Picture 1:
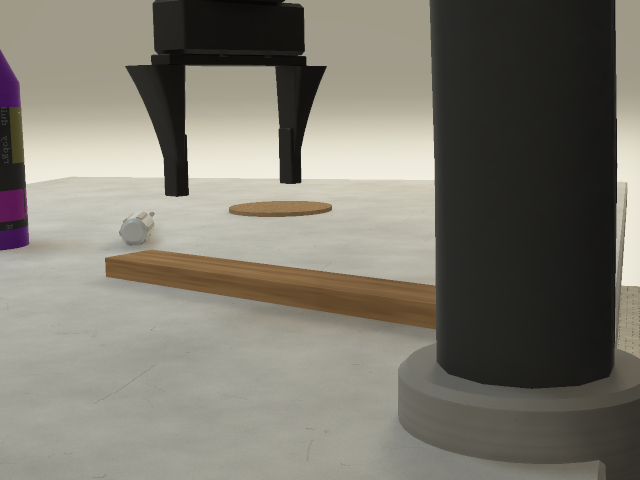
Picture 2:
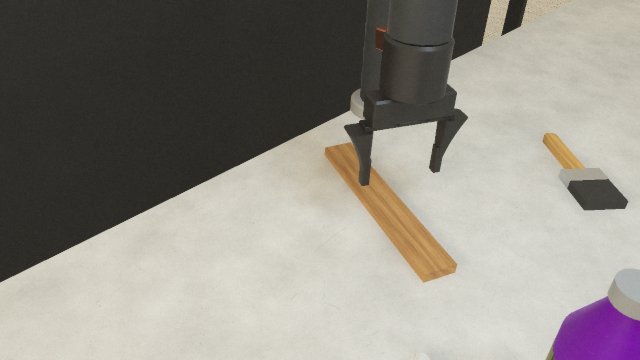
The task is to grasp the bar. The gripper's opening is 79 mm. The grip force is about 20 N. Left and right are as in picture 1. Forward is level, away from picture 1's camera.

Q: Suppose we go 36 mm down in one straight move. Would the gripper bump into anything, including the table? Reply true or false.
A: false
